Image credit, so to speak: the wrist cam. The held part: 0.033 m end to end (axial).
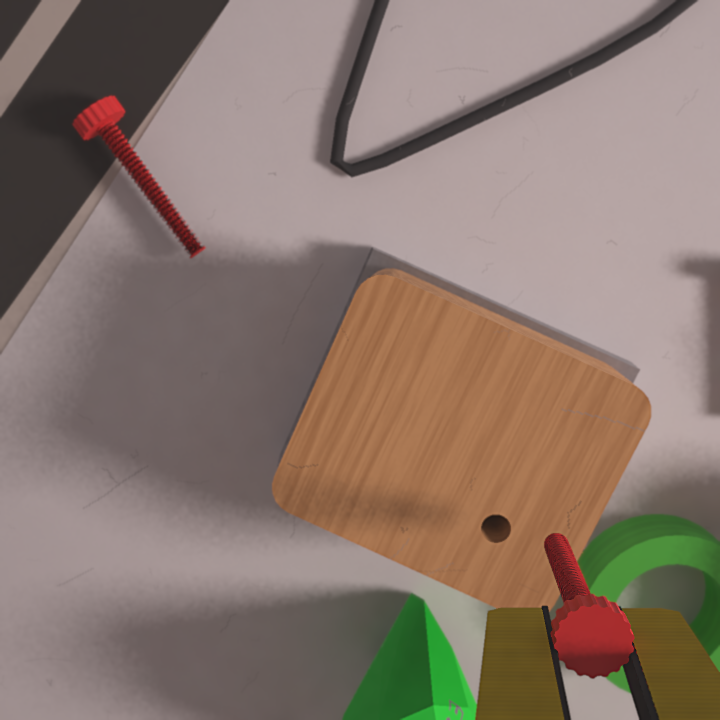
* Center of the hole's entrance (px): (496, 528)
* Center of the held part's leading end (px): (555, 543)
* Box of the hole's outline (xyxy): [480, 514, 511, 542]
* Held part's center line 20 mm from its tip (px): (576, 597)
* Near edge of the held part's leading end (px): (552, 532)
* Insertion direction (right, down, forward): [0.09, -0.15, 0.99]
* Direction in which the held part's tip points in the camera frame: [0.09, -0.15, 0.99]
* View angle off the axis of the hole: 20°
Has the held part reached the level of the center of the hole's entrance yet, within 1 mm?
No
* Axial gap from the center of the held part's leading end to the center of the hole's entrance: 9.2 mm
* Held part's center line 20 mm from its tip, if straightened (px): (576, 597)
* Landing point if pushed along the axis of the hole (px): (548, 524)
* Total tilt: 0°
